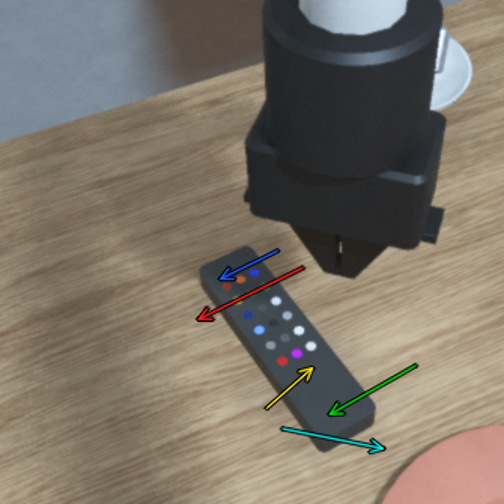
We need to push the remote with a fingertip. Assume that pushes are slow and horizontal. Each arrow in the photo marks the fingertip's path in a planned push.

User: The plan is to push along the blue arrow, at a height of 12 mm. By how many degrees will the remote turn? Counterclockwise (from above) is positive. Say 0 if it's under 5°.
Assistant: 20
